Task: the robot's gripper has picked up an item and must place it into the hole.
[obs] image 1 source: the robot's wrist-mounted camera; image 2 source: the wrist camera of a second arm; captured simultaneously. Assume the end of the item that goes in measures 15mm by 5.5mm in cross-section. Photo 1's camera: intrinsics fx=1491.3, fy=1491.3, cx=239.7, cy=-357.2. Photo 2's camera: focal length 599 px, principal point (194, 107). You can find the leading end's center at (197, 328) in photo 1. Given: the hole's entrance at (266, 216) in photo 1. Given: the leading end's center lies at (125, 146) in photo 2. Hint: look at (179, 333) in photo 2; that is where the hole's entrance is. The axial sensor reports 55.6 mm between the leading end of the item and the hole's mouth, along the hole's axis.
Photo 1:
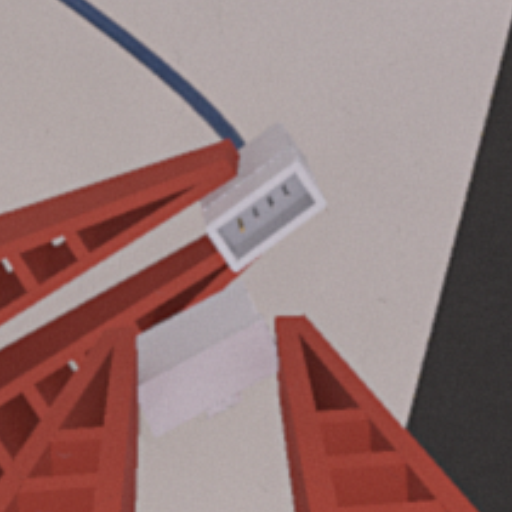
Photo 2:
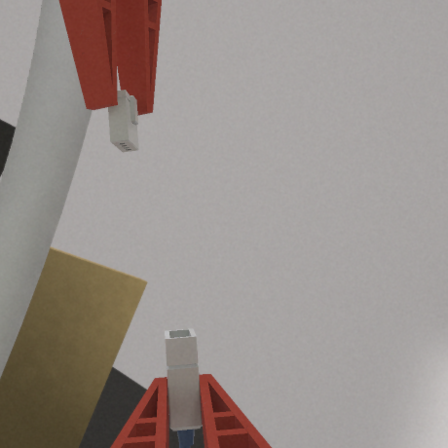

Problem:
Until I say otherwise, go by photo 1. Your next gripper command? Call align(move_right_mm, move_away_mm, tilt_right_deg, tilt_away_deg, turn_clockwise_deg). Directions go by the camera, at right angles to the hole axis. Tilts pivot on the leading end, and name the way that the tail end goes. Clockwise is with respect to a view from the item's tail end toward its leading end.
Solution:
align(13.1, 9.2, -2, 2, -9)
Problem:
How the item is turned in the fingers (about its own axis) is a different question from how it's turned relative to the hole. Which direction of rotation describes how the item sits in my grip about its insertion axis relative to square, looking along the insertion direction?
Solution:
Counterclockwise
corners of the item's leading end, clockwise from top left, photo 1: (133, 337), (242, 279), (261, 319), (152, 378)
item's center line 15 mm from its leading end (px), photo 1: (209, 376)
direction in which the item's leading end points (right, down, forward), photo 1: [-0.12, 0.09, 0.99]
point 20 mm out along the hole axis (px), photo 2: (175, 264)
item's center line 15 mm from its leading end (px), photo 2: (121, 99)
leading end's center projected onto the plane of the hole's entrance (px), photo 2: (133, 341)
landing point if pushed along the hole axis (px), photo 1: (173, 183)
